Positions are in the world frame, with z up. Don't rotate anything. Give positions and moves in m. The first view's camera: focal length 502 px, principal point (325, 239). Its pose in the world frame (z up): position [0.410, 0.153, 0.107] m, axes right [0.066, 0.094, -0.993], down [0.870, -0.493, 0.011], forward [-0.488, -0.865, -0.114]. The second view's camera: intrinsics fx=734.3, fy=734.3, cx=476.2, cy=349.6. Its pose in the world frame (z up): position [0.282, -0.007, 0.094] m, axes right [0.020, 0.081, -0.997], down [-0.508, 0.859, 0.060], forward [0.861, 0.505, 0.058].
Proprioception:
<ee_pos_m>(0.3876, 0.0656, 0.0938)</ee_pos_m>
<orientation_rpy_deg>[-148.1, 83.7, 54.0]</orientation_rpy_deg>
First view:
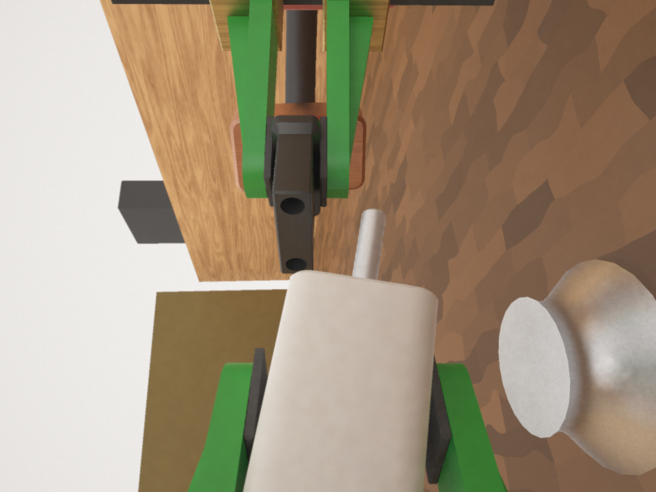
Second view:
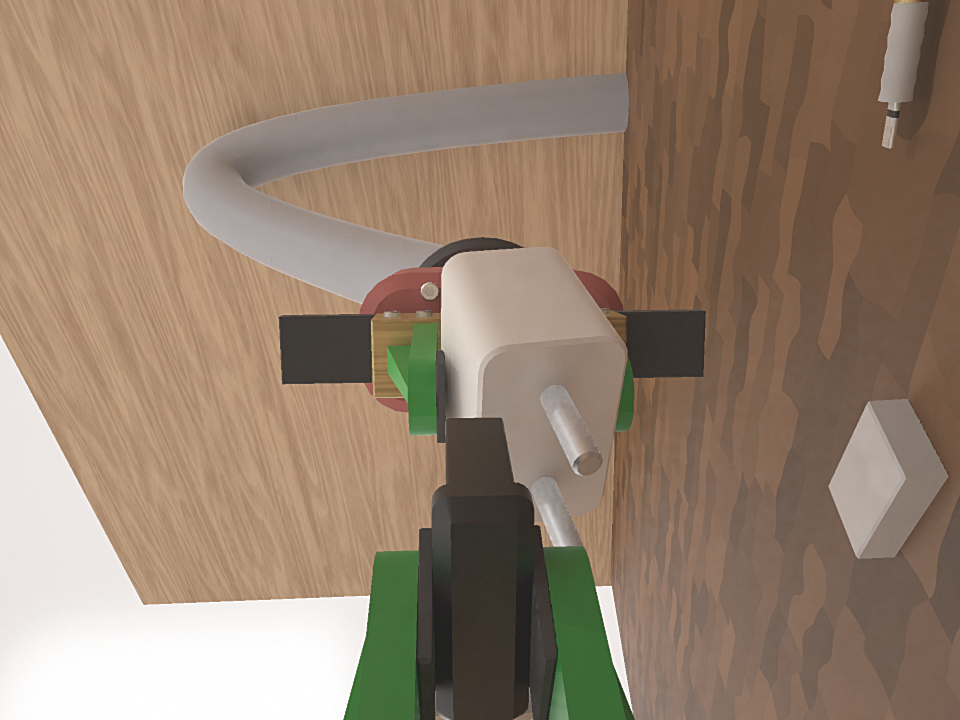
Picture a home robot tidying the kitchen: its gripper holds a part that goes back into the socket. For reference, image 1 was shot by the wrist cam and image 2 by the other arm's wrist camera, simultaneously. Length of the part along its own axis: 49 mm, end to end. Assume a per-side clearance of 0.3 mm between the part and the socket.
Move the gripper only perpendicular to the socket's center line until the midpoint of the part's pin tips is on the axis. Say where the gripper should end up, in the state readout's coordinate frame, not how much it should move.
(0.3874, 0.0600, 0.1089)
